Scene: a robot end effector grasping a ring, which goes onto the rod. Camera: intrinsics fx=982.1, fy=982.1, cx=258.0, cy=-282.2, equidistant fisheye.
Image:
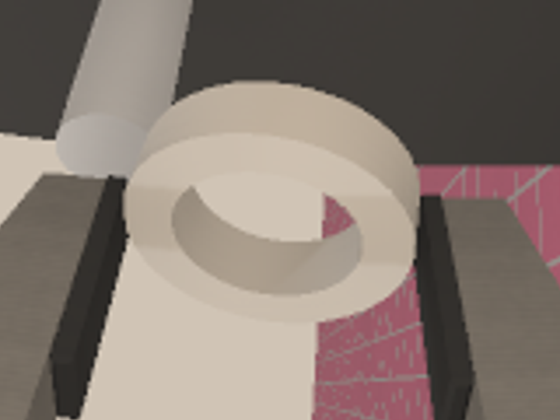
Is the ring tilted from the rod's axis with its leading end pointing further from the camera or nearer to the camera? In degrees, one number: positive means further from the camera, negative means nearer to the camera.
-1
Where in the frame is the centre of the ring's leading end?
[279, 183]
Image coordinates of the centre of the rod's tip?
[107, 152]
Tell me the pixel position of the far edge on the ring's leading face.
[260, 264]
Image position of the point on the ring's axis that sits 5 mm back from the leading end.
[266, 235]
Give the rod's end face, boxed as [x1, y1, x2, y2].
[55, 114, 160, 188]
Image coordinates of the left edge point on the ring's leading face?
[144, 150]
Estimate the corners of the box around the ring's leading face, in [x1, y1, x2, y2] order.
[144, 79, 420, 269]
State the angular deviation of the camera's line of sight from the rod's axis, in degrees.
46
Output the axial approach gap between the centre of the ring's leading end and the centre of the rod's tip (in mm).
1.4
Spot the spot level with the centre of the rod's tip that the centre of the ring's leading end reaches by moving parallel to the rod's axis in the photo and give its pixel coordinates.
[280, 169]
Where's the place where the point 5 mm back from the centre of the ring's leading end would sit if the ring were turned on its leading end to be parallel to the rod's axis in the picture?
[276, 236]
